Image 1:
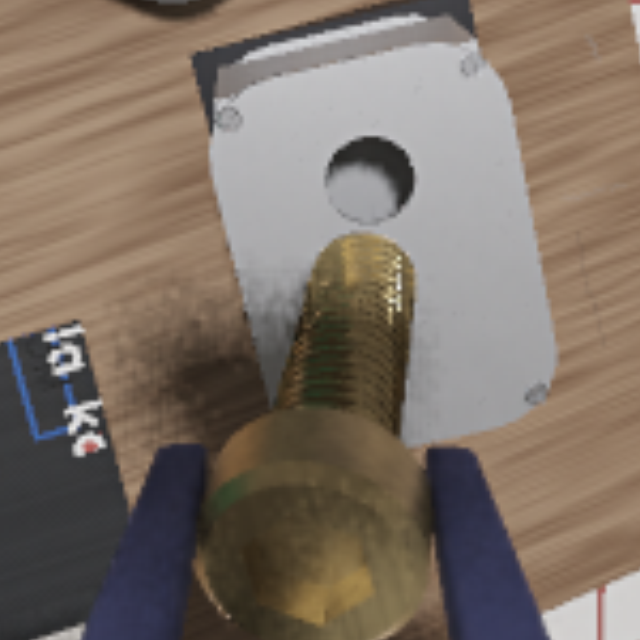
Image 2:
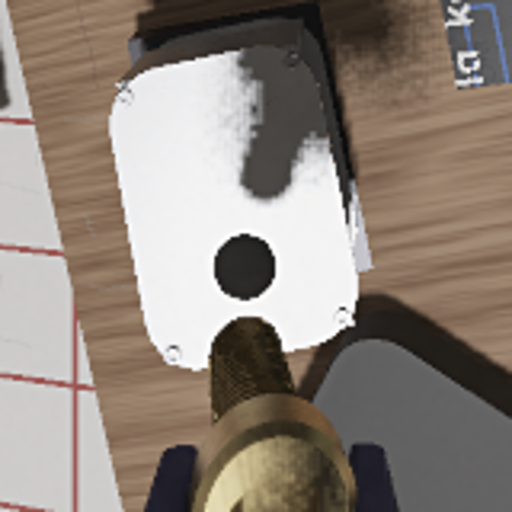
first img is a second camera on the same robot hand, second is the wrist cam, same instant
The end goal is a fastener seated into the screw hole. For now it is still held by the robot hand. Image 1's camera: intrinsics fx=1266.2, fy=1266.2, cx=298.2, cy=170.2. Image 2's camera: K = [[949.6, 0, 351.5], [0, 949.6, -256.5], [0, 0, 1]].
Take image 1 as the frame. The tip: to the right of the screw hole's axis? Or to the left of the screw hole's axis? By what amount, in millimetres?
left, 5.5 mm
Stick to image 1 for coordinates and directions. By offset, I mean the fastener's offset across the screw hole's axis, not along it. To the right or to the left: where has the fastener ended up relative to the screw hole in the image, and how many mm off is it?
To the left, 5.5 mm
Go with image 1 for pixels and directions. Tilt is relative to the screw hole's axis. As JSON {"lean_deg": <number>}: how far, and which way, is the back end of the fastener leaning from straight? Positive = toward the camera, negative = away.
{"lean_deg": -5.6}
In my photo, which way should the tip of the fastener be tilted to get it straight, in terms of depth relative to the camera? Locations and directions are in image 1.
Away from the camera
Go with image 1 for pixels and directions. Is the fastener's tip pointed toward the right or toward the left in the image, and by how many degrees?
Toward the right, 12.2°
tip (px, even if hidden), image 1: [364, 277]
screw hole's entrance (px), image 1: [370, 180]
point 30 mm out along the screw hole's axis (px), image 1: [387, 229]
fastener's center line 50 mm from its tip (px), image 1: [323, 488]
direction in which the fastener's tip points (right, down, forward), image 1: [0.14, -0.39, 0.91]
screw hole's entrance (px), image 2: [244, 267]
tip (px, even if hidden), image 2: [245, 355]
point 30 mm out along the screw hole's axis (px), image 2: [230, 328]
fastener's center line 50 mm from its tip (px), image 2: [268, 474]
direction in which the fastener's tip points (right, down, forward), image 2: [-0.18, 0.23, 0.96]
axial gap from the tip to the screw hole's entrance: 45.6 mm
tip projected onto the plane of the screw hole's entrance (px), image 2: [264, 256]
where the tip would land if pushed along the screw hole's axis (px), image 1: [342, 194]
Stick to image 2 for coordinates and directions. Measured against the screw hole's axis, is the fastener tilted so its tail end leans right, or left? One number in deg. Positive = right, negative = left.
+8.1
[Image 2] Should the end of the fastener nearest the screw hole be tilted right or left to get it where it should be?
right
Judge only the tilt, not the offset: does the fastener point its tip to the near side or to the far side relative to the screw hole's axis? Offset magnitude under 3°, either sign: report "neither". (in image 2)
far side
